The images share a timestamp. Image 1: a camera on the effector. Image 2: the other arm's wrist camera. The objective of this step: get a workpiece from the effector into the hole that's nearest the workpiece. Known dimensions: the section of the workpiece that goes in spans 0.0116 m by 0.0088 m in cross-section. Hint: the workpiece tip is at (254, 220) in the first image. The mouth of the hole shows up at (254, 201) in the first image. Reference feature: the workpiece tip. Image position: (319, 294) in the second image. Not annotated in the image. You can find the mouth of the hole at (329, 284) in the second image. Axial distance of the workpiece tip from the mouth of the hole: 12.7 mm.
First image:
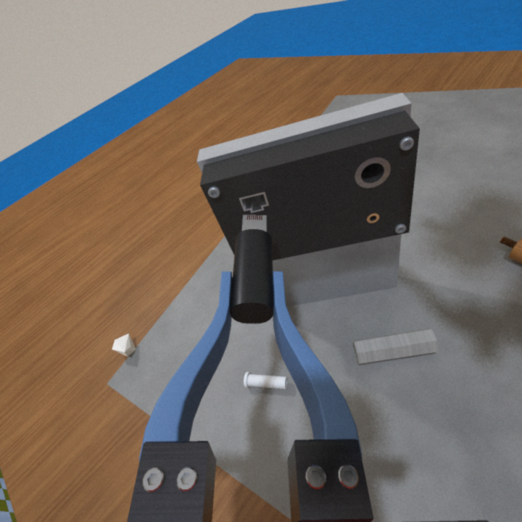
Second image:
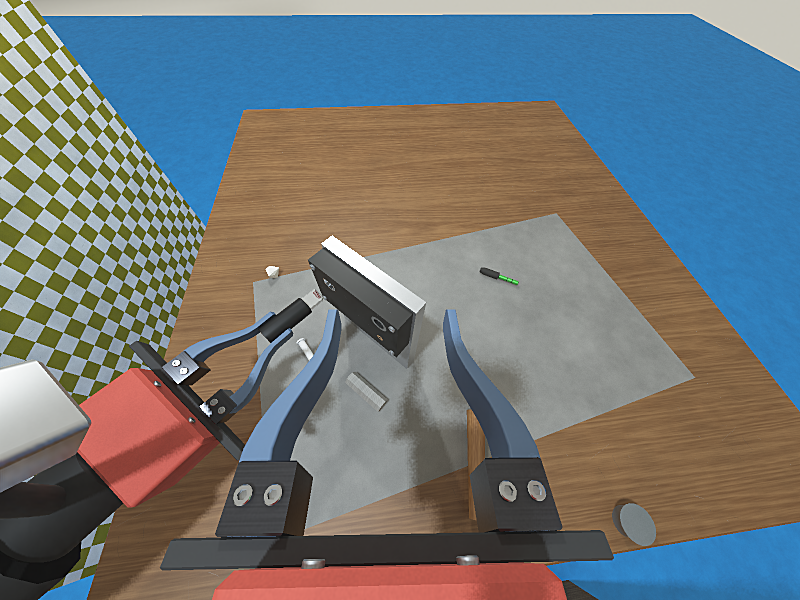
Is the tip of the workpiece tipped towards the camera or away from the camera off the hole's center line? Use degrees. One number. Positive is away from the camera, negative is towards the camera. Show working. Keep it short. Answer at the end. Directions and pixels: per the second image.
If it were straight, the workpiece would be seen about 77° from end-on
It's seen about 76° from end-on
Its tail end leans 77 - 76 = 1° towards the camera, so its tip points away from the camera
Answer: 1
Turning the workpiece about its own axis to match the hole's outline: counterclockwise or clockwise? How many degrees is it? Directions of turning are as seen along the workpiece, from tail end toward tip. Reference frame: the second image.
16 degrees counterclockwise
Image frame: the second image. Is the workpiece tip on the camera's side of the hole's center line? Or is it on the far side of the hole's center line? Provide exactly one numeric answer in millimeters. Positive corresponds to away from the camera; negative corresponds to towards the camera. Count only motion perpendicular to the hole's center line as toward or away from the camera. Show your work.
The second image: tip at (319, 294), hole at (329, 284)
The first image: tip at (254, 220), hole at (254, 201)
Let g be the gap along the axis, d the offset away from the second image's camera, and s the offset downward in the second image
s ≈ 0.6 mm
In the second image it looks 12.7 mm out along the axis: 0.96 g + 0.27 d = 12.7
In the first image it looks 9.0 mm out along the axis: 0.6 g + 0.77 d + 0.24 s = 9.0
Solving: g = 12.8 mm, d = 1.5 mm
Answer: 1.5
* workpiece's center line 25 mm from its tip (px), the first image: (253, 254)
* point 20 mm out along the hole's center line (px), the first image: (254, 226)
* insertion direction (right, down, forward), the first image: [-0.03, -0.73, 0.68]
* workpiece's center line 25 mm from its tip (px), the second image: (296, 312)
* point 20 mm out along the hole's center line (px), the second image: (312, 299)
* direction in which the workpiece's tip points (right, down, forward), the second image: [0.66, -0.62, 0.42]
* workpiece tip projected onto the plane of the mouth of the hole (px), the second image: (329, 285)
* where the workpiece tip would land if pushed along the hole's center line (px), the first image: (254, 204)
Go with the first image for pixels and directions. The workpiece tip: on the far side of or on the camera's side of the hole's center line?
far side
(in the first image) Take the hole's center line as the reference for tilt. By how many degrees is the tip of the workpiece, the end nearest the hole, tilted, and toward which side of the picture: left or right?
2° to the right
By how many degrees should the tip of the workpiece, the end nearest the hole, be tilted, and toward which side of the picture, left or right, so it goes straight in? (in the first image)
2° to the left
